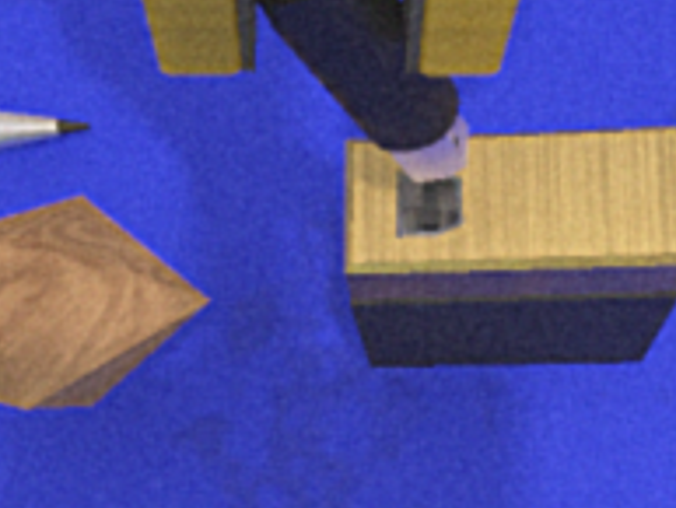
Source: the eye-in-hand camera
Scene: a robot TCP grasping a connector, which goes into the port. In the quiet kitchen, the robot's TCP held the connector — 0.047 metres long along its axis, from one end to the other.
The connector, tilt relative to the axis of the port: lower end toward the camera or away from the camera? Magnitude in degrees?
1 deg toward
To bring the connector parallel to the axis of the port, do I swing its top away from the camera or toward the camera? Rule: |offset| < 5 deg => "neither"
neither
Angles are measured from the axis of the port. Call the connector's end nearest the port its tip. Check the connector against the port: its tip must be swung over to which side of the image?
Left
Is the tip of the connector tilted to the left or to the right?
The tip is tilted to the right.
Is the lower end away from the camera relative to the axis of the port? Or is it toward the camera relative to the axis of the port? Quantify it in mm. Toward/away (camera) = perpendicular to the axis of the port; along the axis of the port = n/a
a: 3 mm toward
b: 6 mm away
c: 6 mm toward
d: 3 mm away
d
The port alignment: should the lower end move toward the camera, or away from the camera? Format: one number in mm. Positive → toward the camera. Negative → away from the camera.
3
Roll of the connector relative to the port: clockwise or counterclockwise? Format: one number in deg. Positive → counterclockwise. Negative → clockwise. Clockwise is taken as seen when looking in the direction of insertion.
1
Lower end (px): (441, 150)
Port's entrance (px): (429, 202)
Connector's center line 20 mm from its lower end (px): (390, 83)
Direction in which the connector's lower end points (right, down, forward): [0.39, 0.20, 0.90]
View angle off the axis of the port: 22 deg
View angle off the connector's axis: 30 deg
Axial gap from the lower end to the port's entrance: 11 mm
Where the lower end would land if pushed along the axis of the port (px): (443, 183)
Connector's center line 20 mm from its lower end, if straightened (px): (438, 78)
